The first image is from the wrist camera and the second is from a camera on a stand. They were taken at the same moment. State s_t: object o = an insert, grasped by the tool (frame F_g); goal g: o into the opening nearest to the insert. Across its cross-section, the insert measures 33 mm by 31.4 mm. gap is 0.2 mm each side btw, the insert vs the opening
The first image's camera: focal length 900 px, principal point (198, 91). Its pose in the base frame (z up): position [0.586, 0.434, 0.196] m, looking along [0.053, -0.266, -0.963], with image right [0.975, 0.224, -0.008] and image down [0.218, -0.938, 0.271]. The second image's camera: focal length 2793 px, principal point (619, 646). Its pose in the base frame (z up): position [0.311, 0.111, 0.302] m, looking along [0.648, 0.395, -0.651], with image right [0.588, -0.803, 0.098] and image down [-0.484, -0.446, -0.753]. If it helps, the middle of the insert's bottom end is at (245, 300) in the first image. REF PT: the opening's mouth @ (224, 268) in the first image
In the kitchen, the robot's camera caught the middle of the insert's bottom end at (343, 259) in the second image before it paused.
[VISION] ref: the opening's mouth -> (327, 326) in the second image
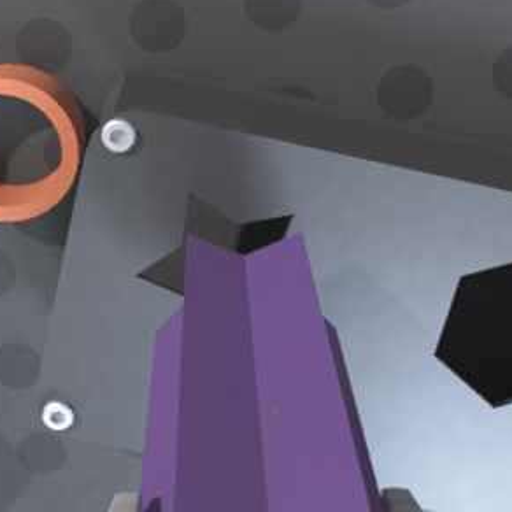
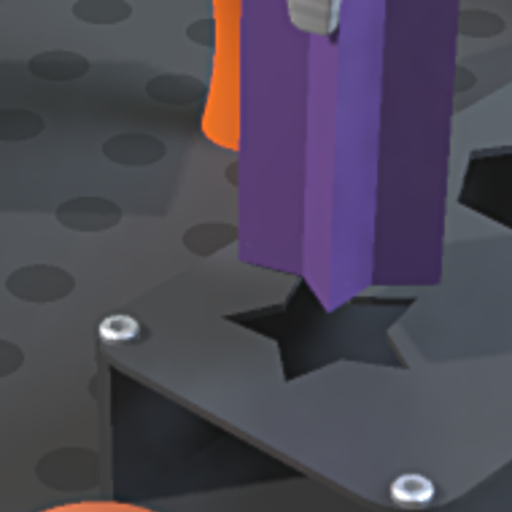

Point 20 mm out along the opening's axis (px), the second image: (331, 223)
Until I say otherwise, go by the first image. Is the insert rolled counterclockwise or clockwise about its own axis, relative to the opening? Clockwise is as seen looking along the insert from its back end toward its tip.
Counterclockwise
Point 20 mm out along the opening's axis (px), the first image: (227, 322)
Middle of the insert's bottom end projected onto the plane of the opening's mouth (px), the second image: (341, 317)
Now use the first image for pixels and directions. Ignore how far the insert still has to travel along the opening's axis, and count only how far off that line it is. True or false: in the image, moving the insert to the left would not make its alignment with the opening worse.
True
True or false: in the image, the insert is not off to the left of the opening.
True
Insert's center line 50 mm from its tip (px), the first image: (261, 492)
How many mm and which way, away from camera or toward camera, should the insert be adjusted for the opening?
0.9 mm toward the camera.
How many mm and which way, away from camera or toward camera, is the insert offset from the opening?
0.9 mm away from the camera.
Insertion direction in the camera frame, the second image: [-0.10, 0.75, 0.65]
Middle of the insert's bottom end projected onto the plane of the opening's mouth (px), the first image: (242, 272)
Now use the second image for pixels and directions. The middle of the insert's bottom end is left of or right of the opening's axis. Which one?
Right
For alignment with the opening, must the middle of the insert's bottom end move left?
Yes
